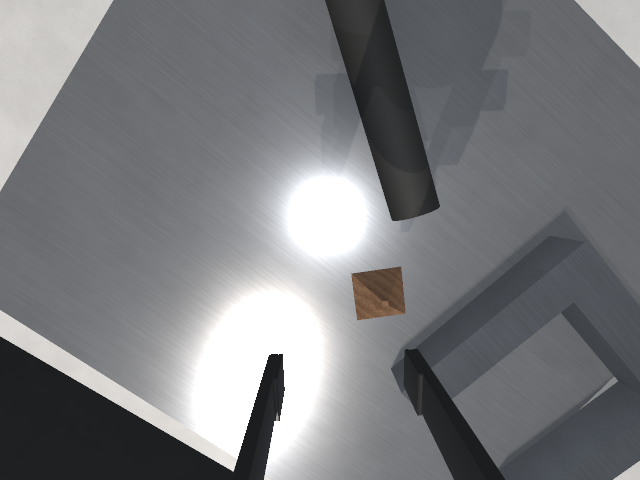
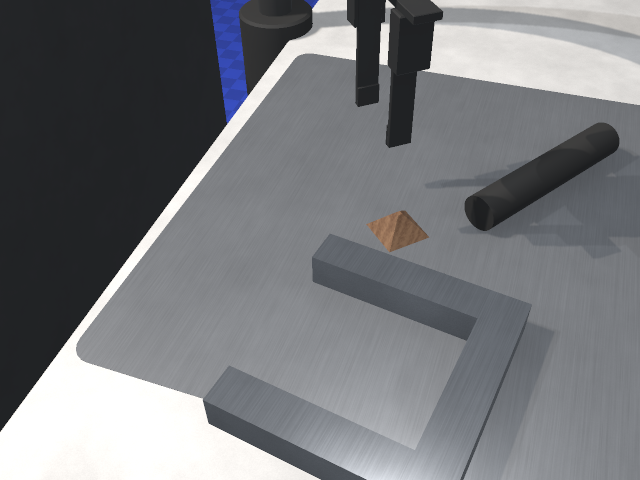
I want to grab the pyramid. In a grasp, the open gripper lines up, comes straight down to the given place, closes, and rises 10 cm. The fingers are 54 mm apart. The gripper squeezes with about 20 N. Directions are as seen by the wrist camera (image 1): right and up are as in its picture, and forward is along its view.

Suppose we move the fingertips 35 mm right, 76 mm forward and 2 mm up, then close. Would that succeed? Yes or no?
No

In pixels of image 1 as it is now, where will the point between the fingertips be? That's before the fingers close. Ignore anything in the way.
[382, 315]
